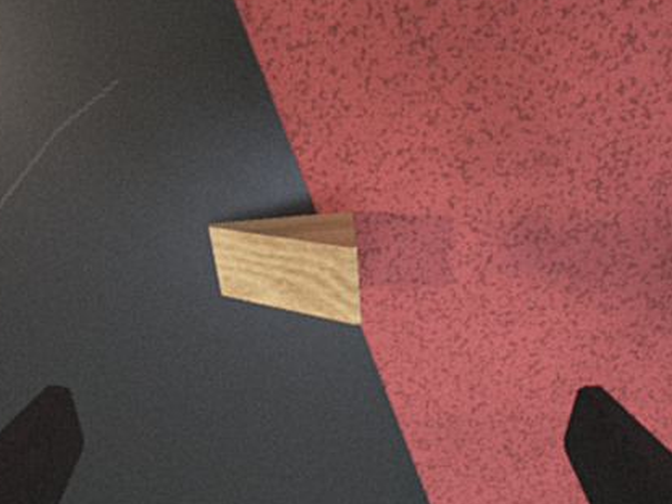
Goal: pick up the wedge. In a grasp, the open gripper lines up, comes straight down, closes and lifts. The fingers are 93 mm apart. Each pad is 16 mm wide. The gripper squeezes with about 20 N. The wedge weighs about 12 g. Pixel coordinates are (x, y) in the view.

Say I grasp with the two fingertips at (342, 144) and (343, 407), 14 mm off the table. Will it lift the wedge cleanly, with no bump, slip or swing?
Yes.
